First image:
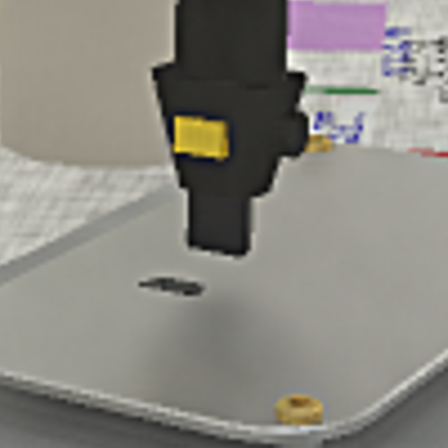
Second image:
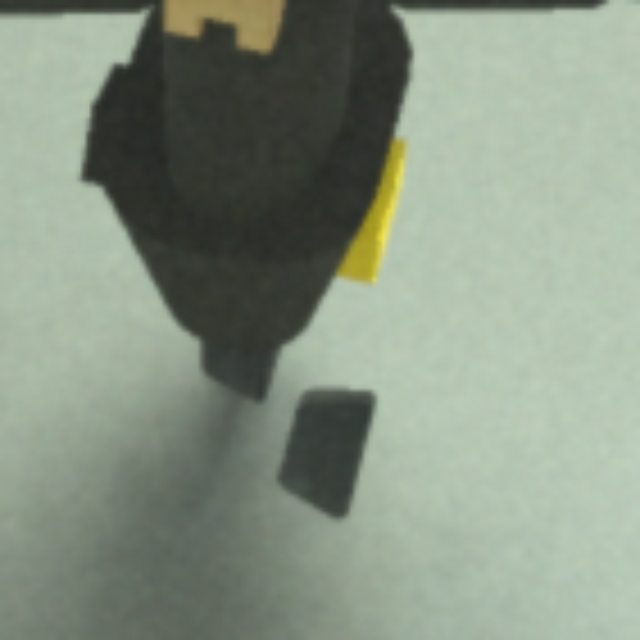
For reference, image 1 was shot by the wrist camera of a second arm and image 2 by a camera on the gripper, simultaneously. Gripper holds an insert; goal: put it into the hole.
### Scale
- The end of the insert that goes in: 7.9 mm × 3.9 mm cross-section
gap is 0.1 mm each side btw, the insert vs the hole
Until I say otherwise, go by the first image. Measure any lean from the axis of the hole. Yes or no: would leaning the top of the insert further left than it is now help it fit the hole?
yes
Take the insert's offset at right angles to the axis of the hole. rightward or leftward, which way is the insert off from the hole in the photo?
rightward
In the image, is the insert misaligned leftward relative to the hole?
No
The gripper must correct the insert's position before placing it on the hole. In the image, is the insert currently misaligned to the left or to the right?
To the right
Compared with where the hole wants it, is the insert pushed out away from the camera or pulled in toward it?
Pushed out
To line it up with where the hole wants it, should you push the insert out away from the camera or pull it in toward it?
Pull in
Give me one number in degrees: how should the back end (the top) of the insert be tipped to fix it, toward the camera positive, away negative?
+3°
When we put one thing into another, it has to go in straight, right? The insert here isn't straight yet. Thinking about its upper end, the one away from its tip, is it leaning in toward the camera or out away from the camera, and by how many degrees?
Out away from the camera, 3 degrees.
